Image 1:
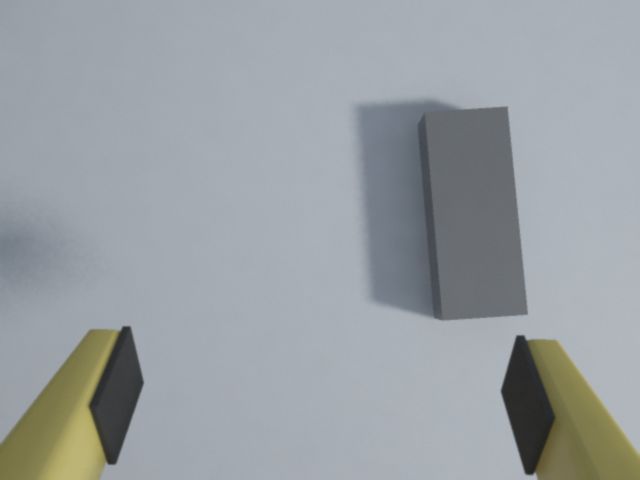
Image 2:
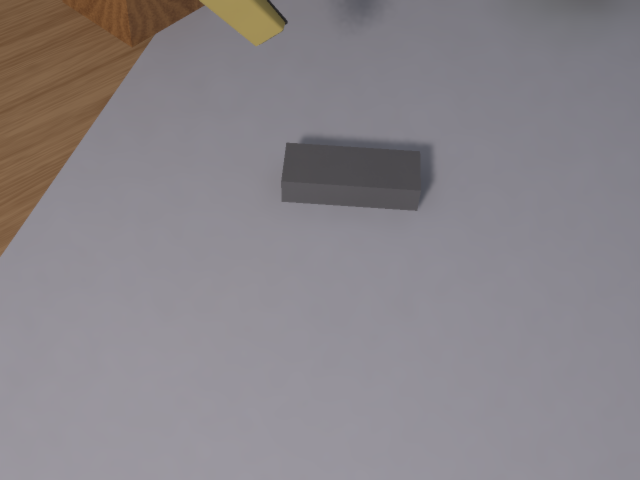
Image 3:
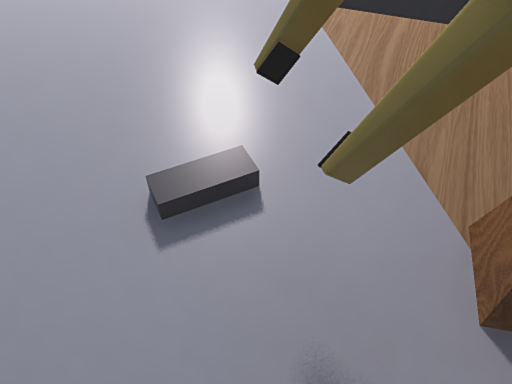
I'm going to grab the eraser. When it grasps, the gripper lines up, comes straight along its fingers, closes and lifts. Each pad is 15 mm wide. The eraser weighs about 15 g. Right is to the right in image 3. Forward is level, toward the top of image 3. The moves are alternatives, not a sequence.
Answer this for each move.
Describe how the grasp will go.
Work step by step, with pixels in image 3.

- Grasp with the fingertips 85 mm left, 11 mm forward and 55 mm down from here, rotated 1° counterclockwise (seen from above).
Open fingertips: (119, 150) and (141, 234)
Their height above the table: 18 mm
Way in: clear.
Between the pads: nothing. They close 4 mm to the side of it.
Answer: The fingers miss it, and close on air.

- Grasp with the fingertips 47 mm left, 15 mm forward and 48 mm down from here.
Open fingertips: (184, 136) and (218, 219)
Their height above the table: 25 mm
Way in: clear.
Between the pads: nothing. They close 9 mm short of it.
Answer: The fingers miss it, and close on air.

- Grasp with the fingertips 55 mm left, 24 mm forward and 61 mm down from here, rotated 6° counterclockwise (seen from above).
Open fingertips: (170, 144) and (213, 219)
Their height above the table: 12 mm
Way in: clear.
The fingers overlap it by 8 mm from their tips.
Width at the pads: 23 mm
Once gripped, the pads press on it head-on.
Weight: about 15 g
Center of mass: (203, 181)
The pads can hold that.
Answer: It's held firmly, and lifts cleanly.
